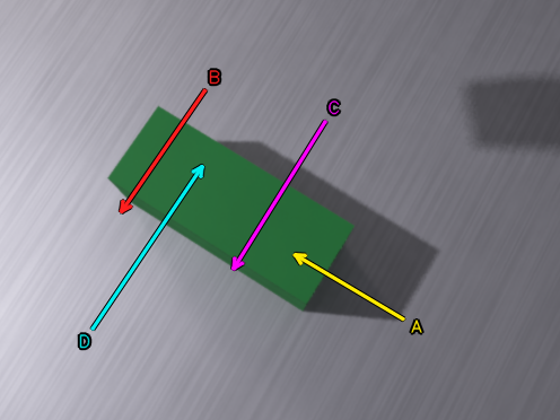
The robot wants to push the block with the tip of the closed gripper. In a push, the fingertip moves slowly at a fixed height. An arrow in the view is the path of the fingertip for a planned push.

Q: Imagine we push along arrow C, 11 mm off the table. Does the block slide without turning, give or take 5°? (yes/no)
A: no
